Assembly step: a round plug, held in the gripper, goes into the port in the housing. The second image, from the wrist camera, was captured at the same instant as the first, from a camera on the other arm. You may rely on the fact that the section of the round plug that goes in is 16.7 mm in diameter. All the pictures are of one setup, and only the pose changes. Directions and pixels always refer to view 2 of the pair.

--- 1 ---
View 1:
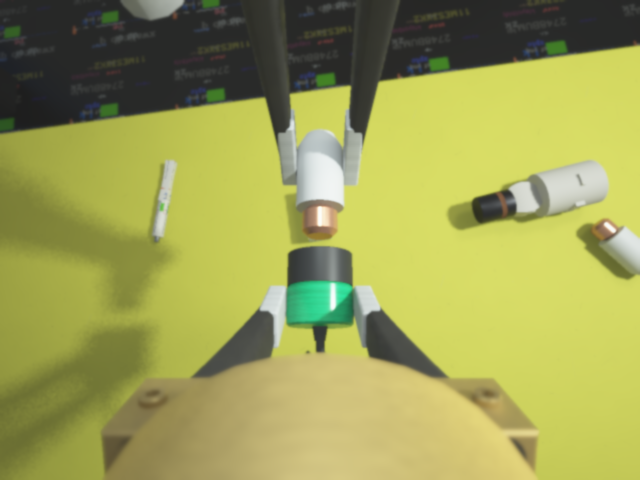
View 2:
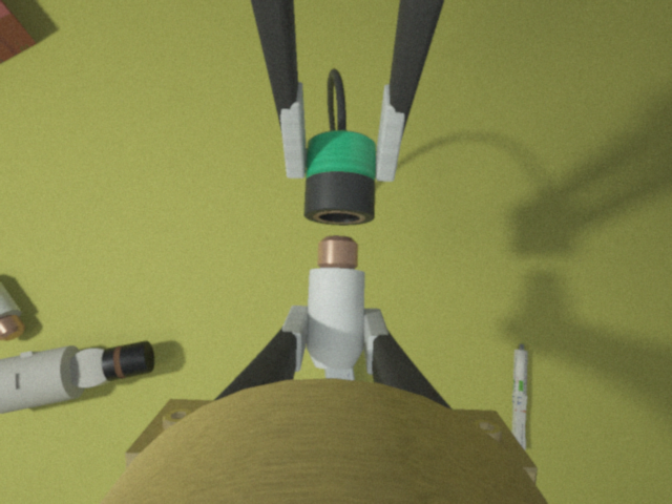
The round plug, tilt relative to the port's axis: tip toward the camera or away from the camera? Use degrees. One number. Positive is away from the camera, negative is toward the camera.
0
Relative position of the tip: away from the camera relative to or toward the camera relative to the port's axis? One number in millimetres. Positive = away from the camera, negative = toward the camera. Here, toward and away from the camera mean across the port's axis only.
0.0
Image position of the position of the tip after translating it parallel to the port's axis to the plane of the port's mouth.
(339, 217)

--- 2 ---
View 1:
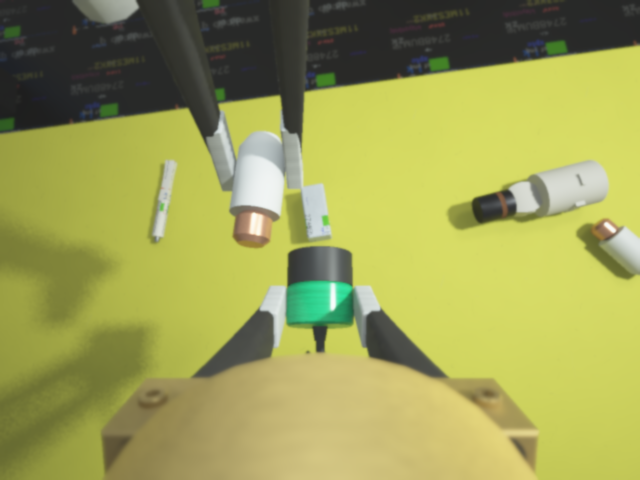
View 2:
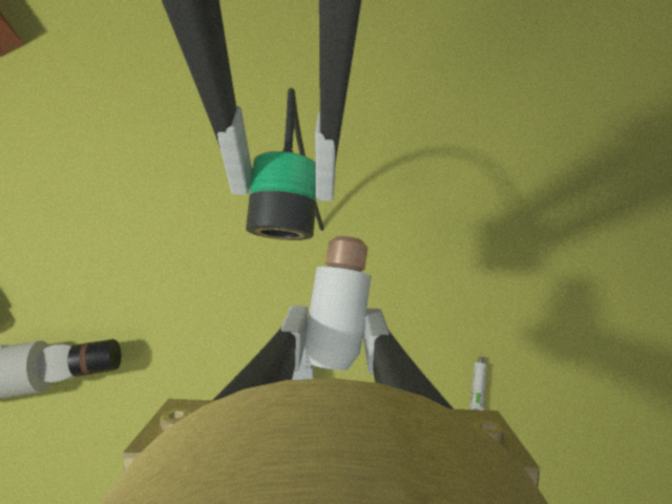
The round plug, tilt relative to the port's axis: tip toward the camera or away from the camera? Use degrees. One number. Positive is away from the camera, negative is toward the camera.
0
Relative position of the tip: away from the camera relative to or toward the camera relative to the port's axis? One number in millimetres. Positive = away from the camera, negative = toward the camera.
-11.7
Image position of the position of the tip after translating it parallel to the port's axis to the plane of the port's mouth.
(349, 234)

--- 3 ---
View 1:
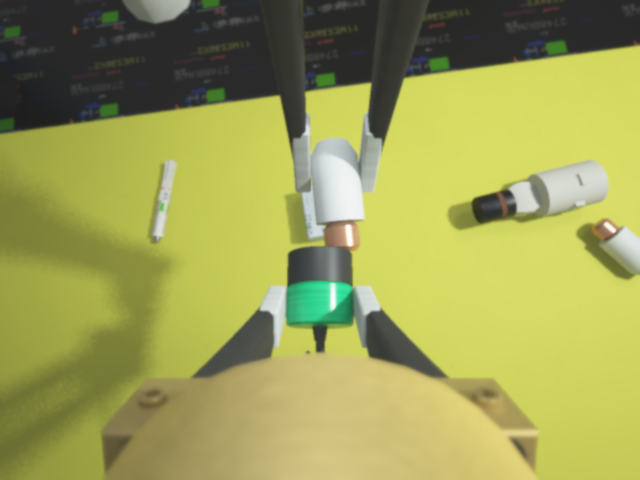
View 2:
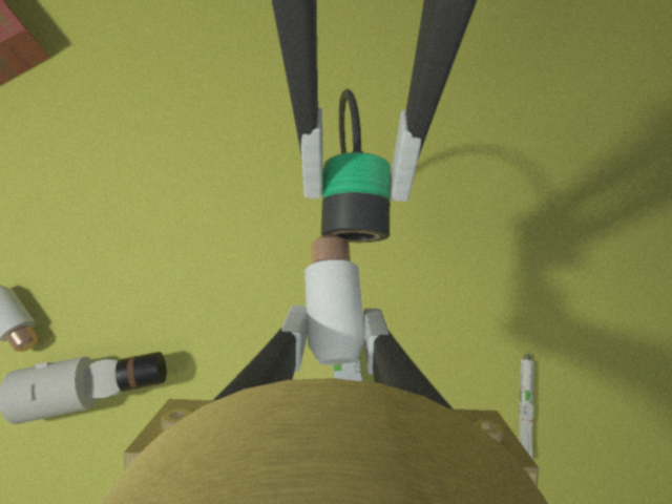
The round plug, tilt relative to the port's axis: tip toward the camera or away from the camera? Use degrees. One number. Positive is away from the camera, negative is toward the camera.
13
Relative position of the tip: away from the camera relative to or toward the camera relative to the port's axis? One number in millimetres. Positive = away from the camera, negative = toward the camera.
2.0
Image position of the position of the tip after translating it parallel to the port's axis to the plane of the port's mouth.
(329, 236)

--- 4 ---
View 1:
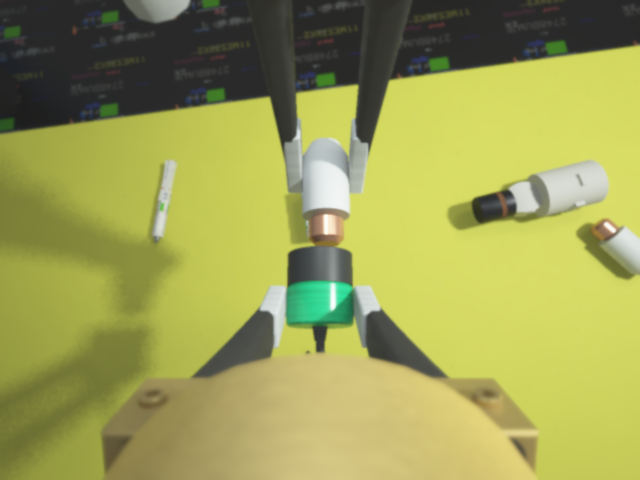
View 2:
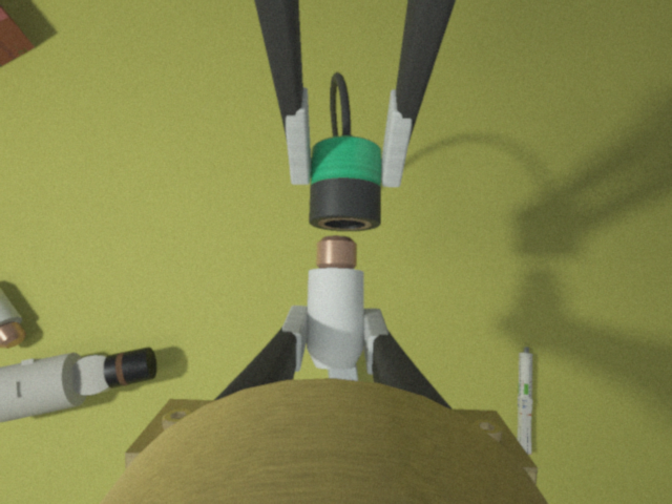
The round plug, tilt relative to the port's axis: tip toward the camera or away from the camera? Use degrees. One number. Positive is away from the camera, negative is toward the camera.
0
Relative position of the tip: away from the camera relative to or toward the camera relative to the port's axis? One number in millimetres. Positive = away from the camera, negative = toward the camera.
2.0
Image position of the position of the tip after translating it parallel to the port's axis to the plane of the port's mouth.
(337, 225)

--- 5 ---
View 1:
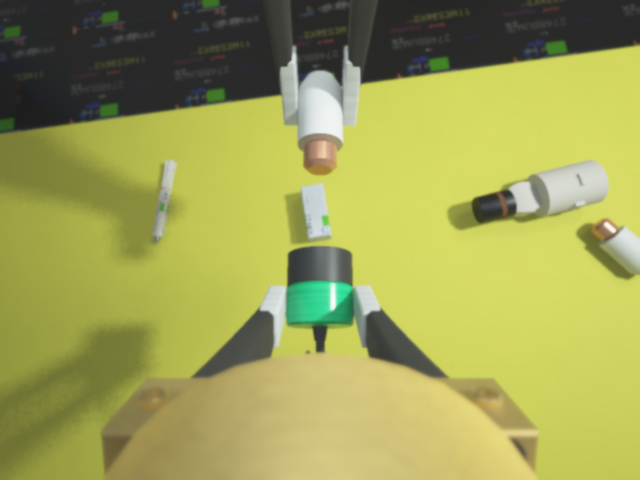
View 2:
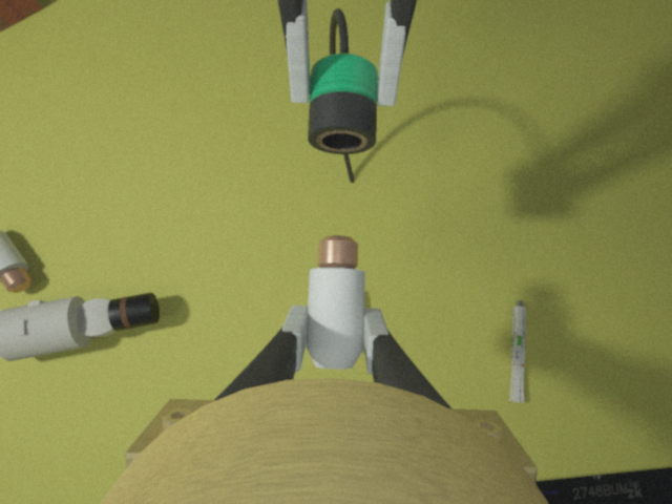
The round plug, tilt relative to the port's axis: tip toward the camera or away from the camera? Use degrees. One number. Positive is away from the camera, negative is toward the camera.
0
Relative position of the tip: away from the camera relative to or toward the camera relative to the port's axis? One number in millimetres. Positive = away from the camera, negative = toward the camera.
-0.1
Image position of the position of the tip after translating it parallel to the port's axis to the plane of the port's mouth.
(341, 141)
